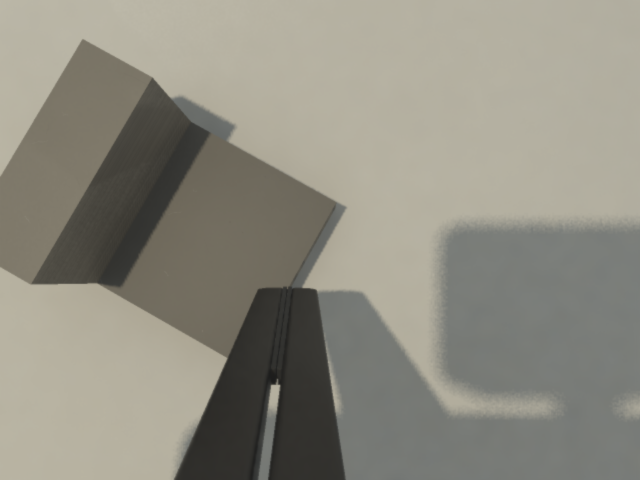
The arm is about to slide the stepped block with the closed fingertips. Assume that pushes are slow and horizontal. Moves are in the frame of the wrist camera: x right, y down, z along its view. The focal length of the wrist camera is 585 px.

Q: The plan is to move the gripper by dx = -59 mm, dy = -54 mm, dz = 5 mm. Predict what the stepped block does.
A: It slides, and turns counterclockwise by about 25° (seen from above).

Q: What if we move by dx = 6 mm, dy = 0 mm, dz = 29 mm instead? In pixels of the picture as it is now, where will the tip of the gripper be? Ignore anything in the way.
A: [313, 285]

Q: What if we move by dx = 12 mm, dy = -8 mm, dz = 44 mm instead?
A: [332, 256]

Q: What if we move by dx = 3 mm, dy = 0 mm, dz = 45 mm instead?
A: [304, 281]

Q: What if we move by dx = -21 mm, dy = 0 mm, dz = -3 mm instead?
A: [198, 295]
